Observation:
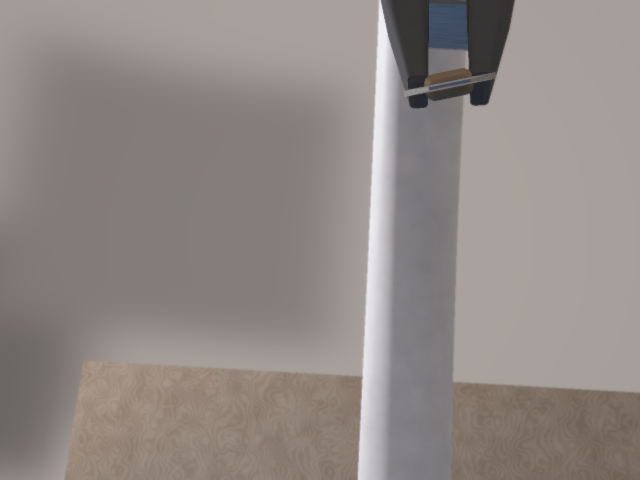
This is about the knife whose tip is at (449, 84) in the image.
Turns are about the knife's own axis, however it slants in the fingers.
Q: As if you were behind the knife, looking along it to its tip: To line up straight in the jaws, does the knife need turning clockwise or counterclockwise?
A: Counterclockwise
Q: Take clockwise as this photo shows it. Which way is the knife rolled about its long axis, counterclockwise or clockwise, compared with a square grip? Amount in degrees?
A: Counterclockwise, 8.8°
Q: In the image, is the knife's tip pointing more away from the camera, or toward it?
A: Toward
